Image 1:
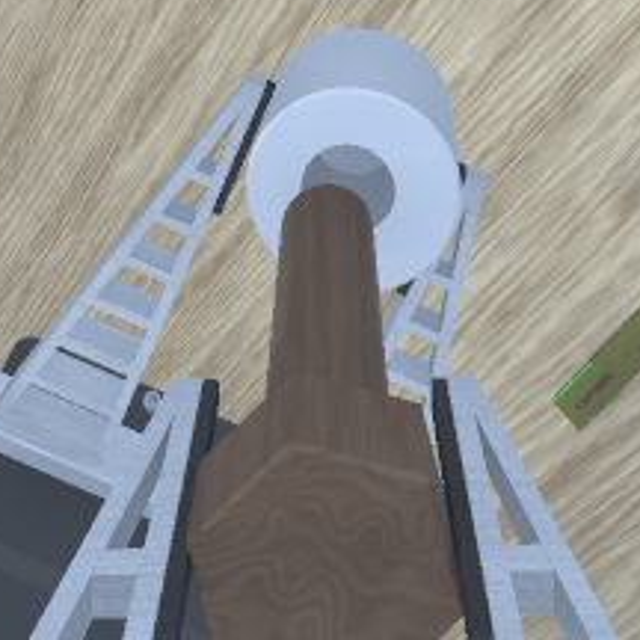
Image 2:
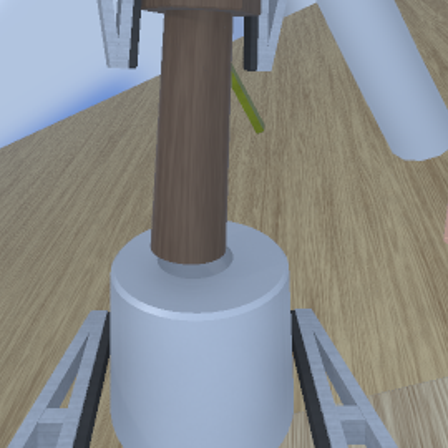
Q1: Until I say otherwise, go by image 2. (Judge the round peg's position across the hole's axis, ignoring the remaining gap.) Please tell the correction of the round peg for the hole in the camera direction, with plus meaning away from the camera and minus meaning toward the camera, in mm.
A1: +5.9 mm
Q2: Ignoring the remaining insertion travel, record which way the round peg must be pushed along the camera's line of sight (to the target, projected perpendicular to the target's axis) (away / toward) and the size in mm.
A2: Away, 5.9 mm
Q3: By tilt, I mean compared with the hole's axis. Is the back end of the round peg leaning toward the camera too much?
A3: No
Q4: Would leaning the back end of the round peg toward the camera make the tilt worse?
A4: No
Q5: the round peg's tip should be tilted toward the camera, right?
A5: no
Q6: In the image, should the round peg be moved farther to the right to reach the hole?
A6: Yes
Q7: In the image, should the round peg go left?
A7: No
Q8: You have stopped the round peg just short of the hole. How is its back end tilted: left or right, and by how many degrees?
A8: Right, 4°
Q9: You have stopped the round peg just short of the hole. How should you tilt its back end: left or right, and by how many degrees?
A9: Left, 4°
